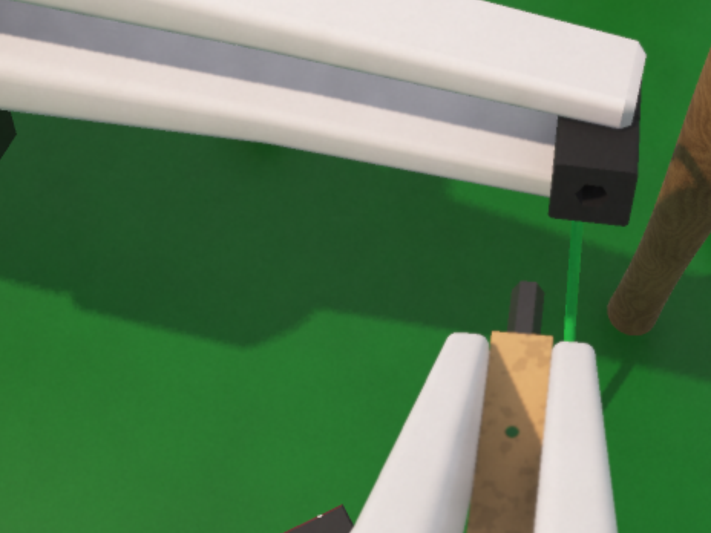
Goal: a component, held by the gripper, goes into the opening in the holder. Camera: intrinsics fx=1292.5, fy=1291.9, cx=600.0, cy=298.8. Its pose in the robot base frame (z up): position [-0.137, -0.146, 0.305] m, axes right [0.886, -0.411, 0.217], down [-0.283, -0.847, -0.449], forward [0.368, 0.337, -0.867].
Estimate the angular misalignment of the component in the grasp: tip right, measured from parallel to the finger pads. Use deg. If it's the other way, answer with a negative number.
0
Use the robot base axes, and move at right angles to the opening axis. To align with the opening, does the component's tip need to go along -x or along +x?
+x
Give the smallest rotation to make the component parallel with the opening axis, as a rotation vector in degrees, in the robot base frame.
[0, 0, 0]
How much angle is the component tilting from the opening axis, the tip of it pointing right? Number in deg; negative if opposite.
0
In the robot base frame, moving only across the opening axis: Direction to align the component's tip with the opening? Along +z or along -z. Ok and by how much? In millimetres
-z, 2 mm
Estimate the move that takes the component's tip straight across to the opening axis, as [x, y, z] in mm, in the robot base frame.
[7.4, -4.7, -1.8]
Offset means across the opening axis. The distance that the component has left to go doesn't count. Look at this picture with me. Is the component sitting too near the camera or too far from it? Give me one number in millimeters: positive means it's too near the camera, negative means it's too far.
+3 mm
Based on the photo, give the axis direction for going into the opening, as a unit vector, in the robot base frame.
[0.49, 0.85, -0.19]
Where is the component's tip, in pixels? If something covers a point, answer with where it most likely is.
(528, 290)
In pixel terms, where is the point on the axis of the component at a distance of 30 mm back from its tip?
(509, 467)
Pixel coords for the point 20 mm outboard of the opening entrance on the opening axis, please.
(585, 293)
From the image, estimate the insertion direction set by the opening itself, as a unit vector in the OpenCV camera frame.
[0.05, -0.77, 0.63]
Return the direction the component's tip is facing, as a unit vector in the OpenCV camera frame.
[0.05, -0.77, 0.63]
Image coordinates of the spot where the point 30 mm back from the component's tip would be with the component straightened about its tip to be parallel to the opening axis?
(509, 467)
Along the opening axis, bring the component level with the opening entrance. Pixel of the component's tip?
(540, 177)
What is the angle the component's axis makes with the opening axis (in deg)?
0°
